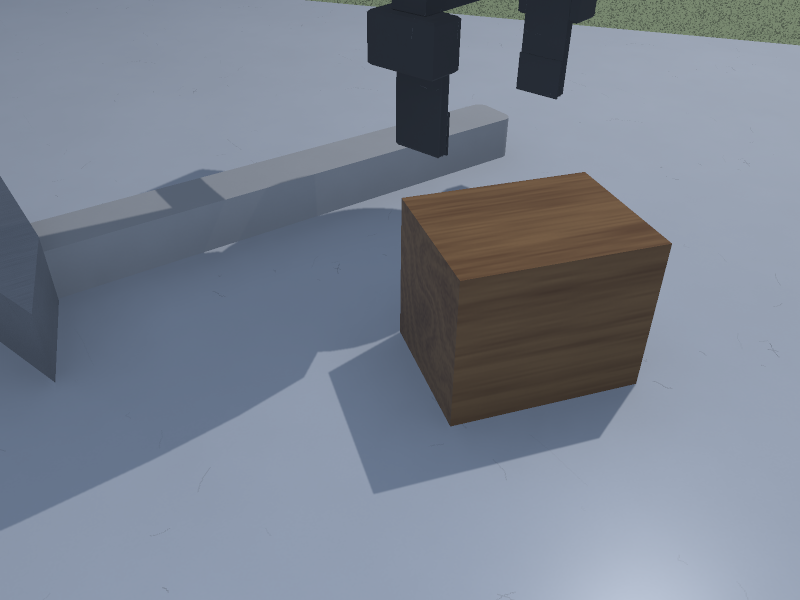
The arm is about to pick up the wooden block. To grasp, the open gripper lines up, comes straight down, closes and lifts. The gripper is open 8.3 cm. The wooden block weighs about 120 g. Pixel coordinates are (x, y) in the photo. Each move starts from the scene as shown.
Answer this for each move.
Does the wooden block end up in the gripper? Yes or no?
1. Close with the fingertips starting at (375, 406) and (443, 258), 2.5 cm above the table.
No
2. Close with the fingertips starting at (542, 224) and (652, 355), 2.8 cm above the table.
Yes
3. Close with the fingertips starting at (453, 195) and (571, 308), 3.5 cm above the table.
No
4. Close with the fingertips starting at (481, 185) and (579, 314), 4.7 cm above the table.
Yes
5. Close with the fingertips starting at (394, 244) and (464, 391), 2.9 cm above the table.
Yes
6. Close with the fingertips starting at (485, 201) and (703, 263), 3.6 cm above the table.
No
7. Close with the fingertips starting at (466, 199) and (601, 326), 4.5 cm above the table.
Yes
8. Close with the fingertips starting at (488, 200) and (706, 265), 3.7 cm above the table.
No
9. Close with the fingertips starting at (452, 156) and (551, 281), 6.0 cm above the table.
No
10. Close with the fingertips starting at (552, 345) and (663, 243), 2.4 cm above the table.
No
